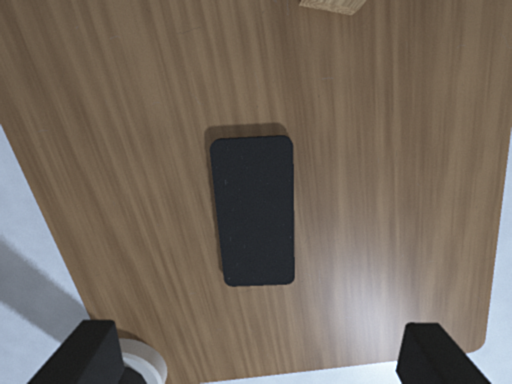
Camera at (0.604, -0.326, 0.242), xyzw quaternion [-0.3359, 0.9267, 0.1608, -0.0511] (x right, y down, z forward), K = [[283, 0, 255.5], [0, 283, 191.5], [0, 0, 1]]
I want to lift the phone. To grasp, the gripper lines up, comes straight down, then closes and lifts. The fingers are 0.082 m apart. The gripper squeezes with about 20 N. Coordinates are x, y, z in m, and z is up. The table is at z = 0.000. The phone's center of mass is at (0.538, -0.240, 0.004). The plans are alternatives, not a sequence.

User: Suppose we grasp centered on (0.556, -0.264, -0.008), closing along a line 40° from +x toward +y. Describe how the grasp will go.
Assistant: A finger hits the table on the way in.

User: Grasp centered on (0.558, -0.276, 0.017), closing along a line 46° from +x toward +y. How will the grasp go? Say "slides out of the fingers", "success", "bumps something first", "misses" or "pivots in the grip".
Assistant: misses

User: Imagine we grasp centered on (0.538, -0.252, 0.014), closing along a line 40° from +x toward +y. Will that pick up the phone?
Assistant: No.

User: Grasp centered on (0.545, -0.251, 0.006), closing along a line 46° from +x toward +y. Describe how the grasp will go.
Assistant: It's held firmly, and lifts cleanly.

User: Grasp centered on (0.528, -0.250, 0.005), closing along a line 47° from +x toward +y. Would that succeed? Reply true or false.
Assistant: false

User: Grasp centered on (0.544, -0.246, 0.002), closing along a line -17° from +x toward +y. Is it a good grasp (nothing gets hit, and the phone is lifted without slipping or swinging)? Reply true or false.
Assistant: false

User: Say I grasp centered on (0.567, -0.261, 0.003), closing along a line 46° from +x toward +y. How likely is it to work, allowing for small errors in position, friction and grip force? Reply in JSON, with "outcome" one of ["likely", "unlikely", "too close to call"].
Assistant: {"outcome": "too close to call"}
